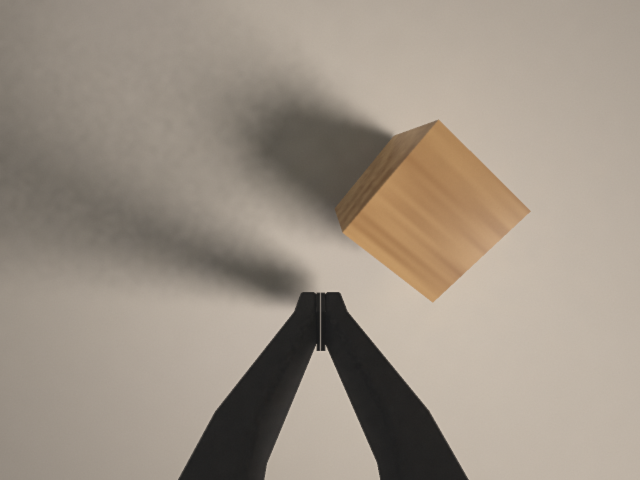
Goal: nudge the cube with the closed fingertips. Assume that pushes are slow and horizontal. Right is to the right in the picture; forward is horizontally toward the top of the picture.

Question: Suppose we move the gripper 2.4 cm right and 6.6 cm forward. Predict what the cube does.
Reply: It slides, and turns clockwise by about 25° (seen from above).

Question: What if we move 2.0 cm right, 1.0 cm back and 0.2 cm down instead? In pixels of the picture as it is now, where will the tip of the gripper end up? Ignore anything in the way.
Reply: [354, 323]

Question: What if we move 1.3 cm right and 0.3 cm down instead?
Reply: [343, 307]

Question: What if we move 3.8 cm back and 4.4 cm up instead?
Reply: [321, 446]

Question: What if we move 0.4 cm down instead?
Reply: [320, 306]
